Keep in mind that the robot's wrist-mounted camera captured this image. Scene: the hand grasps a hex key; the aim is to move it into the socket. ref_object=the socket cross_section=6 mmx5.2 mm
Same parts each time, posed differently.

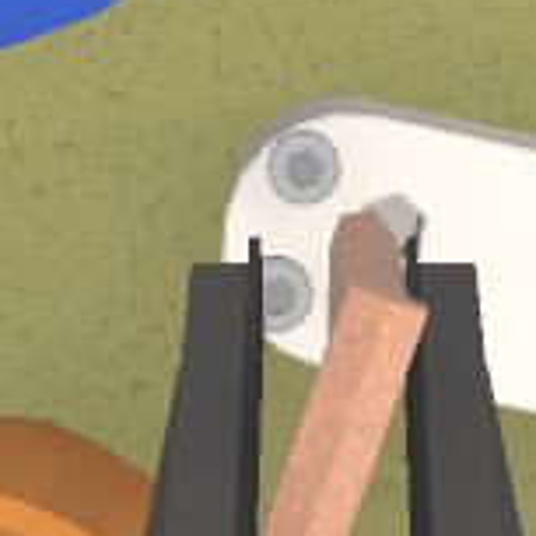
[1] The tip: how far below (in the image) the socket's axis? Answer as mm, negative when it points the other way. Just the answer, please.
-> -0.1
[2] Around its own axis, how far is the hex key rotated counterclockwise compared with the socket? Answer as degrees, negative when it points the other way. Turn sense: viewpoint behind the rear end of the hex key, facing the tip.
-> -7.4
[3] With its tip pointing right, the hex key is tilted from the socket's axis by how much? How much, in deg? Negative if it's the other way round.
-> 1.9
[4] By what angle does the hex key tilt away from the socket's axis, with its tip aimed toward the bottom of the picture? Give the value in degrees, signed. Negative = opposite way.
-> 1.4
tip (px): [361, 240]
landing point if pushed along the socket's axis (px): [358, 229]

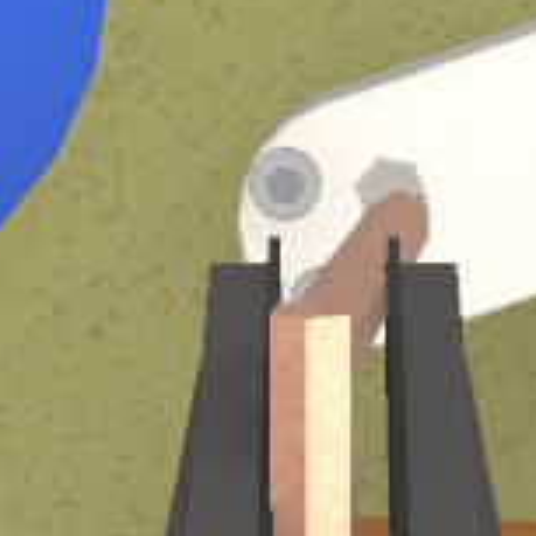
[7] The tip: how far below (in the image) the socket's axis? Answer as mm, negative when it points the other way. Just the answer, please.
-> 1.1
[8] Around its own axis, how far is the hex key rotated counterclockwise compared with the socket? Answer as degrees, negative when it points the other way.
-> -18.6
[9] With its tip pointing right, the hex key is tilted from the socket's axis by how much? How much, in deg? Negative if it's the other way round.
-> 7.7
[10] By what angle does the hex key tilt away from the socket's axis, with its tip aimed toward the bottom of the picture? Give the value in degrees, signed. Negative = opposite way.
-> -2.6
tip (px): [399, 221]
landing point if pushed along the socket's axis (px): [395, 205]

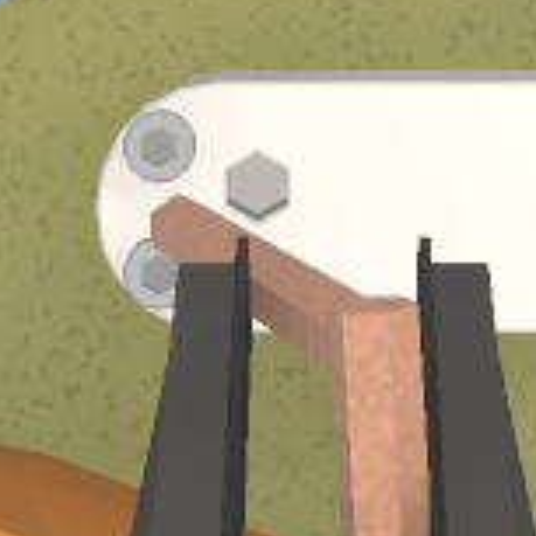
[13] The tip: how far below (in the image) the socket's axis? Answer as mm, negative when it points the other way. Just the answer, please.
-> 1.7
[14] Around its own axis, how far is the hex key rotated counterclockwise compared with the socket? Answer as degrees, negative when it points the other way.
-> 3.9
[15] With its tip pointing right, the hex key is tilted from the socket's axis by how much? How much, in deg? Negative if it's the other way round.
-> -16.7
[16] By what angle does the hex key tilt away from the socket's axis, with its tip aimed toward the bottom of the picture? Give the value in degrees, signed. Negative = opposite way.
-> -1.5
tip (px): [178, 226]
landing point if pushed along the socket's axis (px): [186, 207]

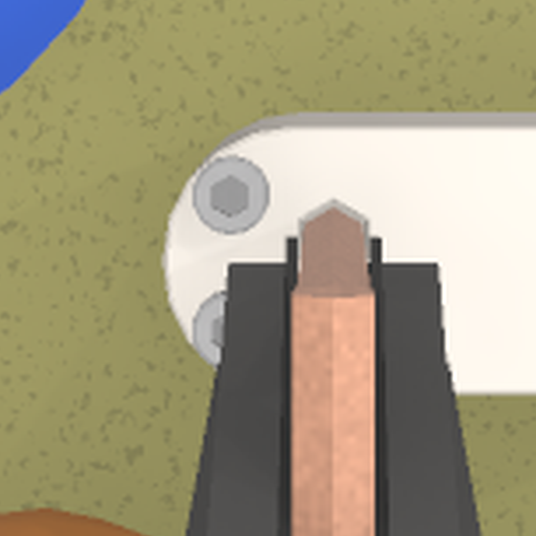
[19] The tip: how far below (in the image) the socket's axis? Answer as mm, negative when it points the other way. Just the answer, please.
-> 0.0
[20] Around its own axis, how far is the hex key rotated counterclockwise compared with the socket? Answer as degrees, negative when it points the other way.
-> 0.0
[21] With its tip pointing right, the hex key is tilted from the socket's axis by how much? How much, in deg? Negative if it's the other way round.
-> 0.0
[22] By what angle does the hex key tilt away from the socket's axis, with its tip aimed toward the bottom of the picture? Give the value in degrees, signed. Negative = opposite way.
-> 0.0
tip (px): [333, 240]
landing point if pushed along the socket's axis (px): [333, 239]

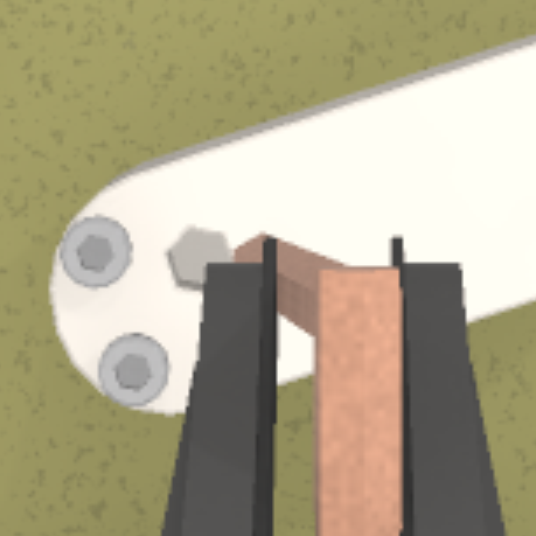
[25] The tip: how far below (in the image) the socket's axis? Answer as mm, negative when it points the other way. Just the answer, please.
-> -1.4
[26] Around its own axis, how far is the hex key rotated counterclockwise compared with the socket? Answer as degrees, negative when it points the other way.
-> -17.9
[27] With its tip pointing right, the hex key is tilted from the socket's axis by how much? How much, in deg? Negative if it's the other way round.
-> -6.9
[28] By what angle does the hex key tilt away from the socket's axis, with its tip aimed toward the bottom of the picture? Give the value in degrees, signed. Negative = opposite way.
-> 2.9
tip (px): [261, 265]
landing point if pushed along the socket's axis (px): [263, 245]

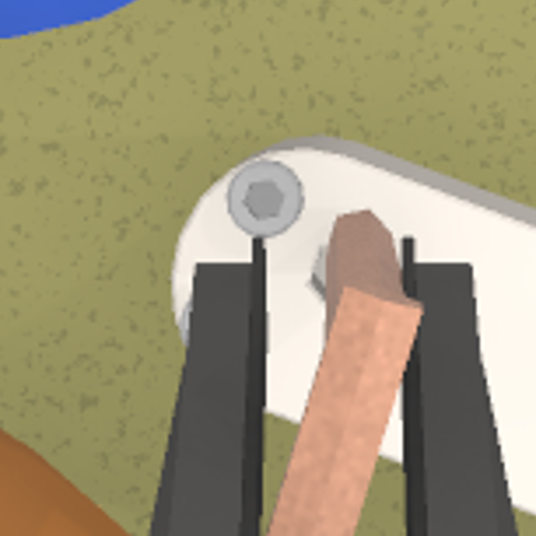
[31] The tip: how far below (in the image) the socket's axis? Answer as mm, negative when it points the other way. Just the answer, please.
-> -2.9
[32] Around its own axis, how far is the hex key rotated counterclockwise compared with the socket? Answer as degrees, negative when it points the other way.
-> 3.1
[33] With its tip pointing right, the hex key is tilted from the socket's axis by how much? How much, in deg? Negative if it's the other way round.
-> -3.0
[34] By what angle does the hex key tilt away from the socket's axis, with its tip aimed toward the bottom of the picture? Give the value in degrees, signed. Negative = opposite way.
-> -0.7
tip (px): [359, 240]
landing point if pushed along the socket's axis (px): [359, 239]

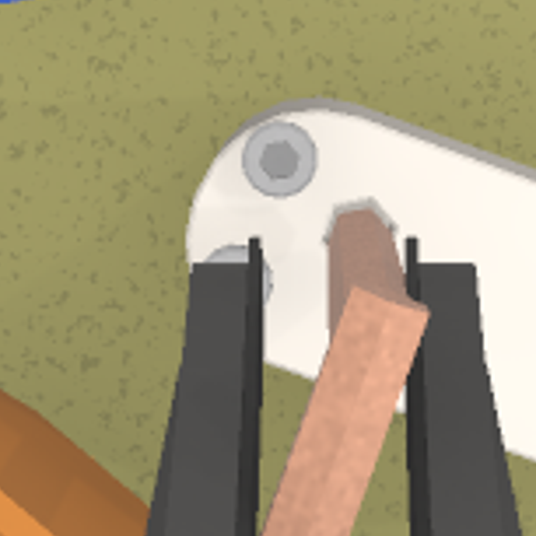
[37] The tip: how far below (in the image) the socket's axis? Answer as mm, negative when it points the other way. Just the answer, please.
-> -0.1
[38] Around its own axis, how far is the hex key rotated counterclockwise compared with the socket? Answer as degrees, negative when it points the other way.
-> 0.0
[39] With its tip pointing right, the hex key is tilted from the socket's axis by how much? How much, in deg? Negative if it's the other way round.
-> 0.0
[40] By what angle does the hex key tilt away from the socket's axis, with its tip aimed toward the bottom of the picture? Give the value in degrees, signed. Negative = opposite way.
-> 0.0
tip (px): [359, 238]
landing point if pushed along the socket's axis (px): [358, 233]

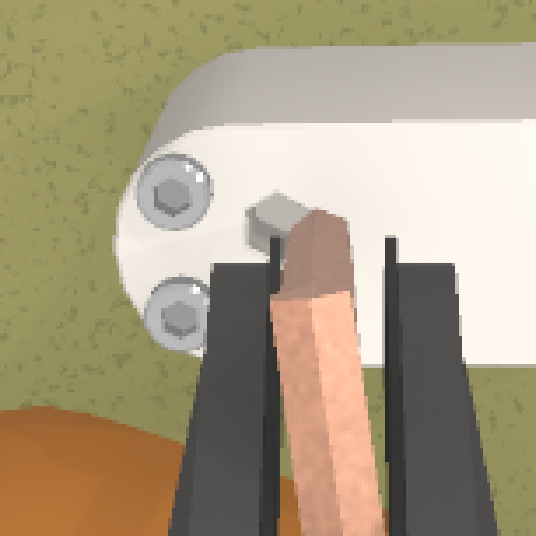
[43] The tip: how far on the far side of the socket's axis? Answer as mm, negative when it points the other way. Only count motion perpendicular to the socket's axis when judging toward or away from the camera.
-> -1.0
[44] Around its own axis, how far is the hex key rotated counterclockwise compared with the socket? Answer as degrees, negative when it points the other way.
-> 6.3
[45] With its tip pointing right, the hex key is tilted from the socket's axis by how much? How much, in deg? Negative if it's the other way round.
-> -0.6
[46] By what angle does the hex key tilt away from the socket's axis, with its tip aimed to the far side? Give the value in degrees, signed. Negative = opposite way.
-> 17.0
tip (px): [321, 240]
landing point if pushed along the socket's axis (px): [323, 228]
